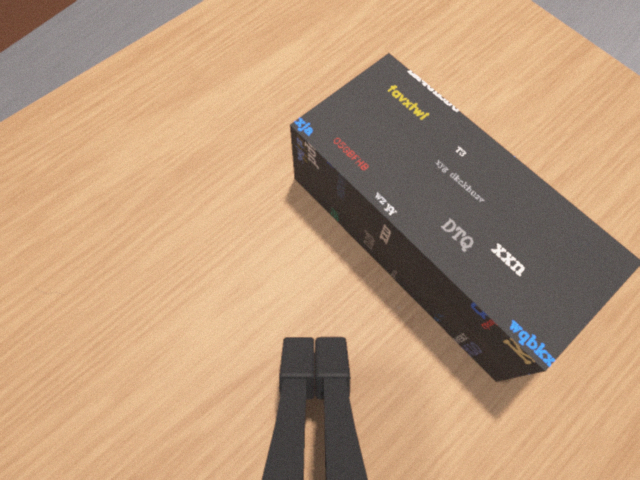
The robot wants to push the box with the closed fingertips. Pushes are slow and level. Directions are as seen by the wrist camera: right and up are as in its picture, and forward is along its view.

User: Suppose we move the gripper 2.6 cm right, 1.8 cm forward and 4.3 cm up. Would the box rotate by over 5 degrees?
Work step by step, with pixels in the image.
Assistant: The push goes from (314, 347) to (390, 209).
In the image, it goes mostly up.
The center of mass is at (441, 213). Projected to the push's height, it's at (433, 226).
The push's line passes left of the center of mass.
Pushing up, left of the center of mass, turns it clockwise.
Answer: Yes
